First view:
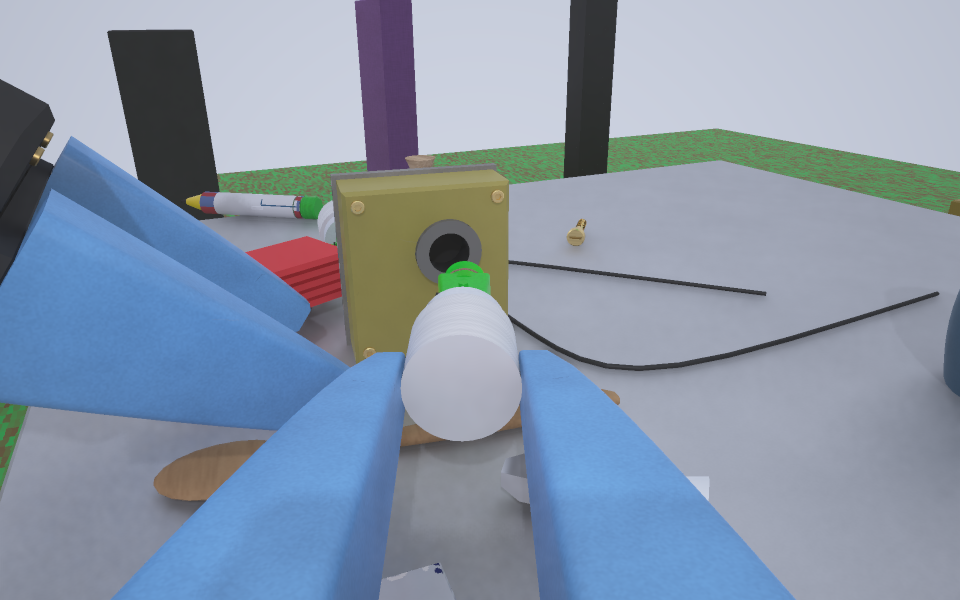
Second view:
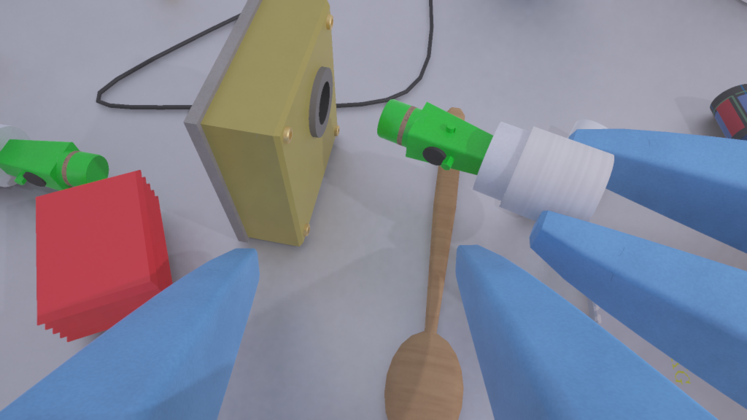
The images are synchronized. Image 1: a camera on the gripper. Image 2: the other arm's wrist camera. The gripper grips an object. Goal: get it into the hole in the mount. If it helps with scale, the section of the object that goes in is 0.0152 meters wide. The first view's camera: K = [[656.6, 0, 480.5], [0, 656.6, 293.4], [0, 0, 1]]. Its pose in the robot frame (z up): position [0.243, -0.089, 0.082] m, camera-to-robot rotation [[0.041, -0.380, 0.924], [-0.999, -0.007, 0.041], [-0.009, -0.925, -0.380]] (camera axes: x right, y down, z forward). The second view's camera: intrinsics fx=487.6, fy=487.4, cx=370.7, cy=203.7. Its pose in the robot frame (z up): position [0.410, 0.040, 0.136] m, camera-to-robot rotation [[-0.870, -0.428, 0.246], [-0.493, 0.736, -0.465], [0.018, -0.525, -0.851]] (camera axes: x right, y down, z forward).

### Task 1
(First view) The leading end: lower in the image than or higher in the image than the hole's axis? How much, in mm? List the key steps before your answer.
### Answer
Leading end at [464, 280], hole at [449, 253]
Gap along the axis ≈ 23.7 mm
Pushed straight in, it lands at [449, 259]
Its miss has a component of 6.2 px toward the bottom of the picture
Scale that way ≈ 2.4 px/mm
Offset = 6.2 / 2.4 = 2.6 mm
Final answer: 2.6 mm lower

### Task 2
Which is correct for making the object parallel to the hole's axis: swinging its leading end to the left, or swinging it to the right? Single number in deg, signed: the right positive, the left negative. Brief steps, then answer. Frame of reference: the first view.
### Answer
Leading end at [464, 280]
50 mm back along its center line: [462, 339]
If it were straight, that would be at [507, 338]
The difference has a component of 43.5 px to the left
At about 3.29 px/mm, that's 43.5 / 3.29 = 13.2 mm
Its back end leans asin(13.2 / 50) = 15° that way, so its leading end points to the right
Final answer: -15
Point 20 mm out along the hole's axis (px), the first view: [462, 270]
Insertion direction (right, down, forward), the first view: [-0.28, -0.36, 0.89]
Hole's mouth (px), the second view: [324, 103]
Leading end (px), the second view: [385, 117]
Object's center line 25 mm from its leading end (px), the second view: [446, 140]
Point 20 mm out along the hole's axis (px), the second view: [376, 111]
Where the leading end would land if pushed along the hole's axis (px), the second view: [324, 108]
